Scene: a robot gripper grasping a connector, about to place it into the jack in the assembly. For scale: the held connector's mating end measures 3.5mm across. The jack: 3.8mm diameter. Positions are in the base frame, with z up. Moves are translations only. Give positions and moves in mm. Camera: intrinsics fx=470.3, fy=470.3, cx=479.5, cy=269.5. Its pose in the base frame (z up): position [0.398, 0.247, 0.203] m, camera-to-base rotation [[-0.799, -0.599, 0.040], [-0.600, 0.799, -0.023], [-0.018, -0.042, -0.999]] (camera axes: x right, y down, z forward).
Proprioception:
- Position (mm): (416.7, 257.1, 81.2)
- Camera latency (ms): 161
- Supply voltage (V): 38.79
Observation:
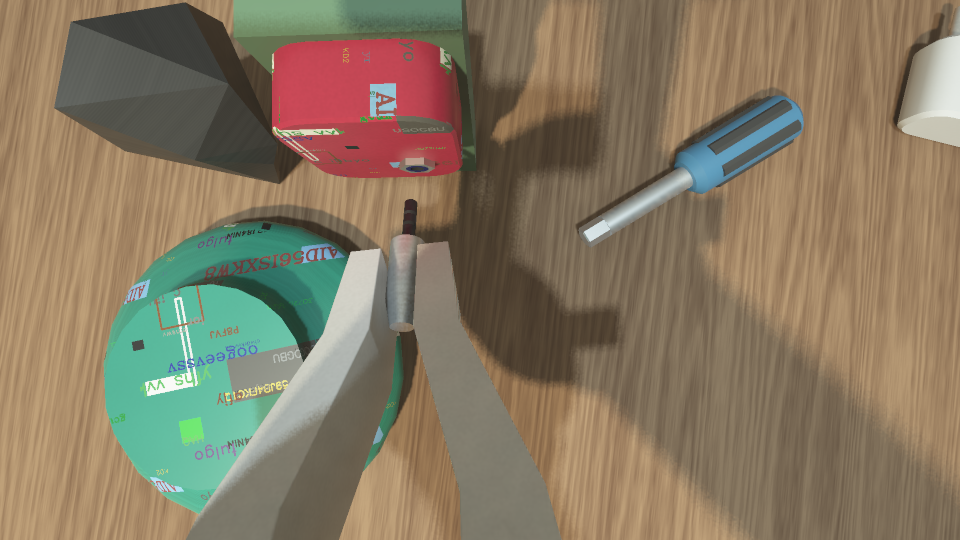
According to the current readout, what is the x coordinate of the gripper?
416.7 mm
